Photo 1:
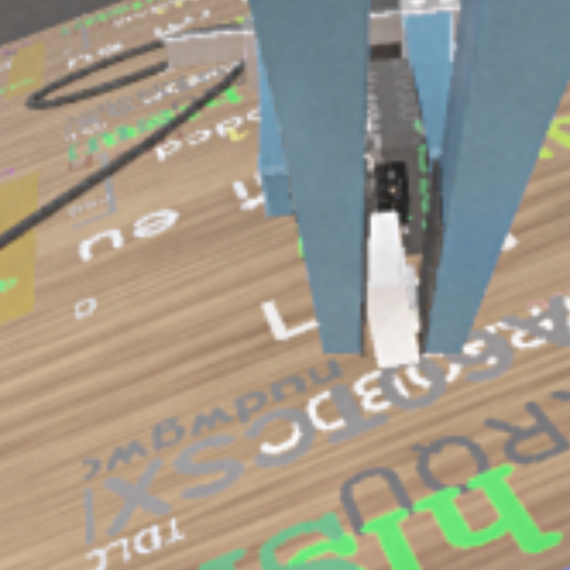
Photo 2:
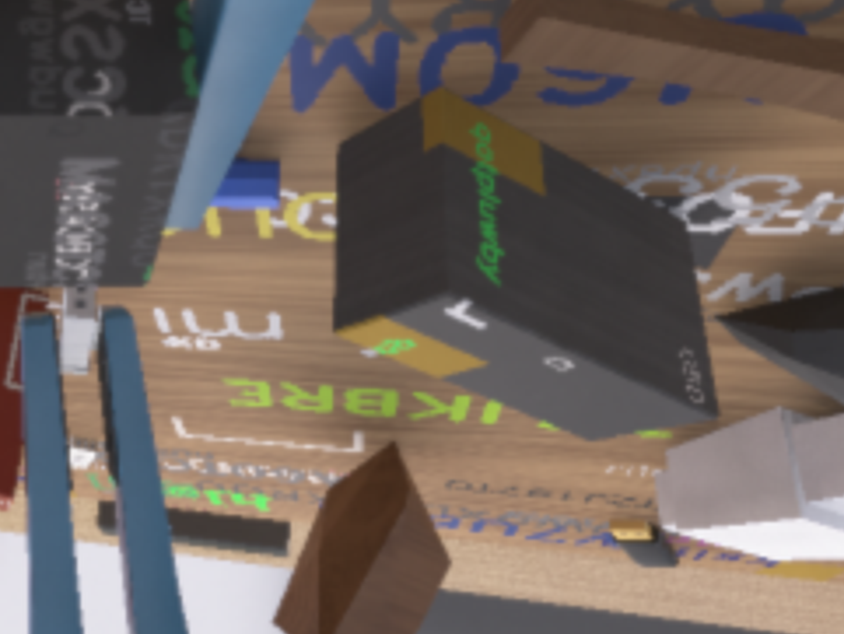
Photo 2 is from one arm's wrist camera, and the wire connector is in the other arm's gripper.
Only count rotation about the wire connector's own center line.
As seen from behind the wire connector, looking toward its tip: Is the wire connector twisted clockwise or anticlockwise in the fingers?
Anticlockwise
